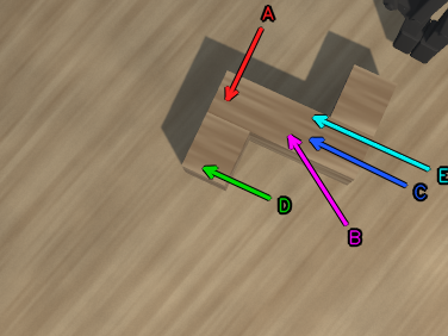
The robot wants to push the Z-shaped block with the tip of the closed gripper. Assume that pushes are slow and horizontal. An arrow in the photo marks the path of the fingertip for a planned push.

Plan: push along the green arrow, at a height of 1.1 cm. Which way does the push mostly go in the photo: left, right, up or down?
left

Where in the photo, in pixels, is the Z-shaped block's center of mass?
[288, 129]

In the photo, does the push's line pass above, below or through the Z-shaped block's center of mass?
Below it

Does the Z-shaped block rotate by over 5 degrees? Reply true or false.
true
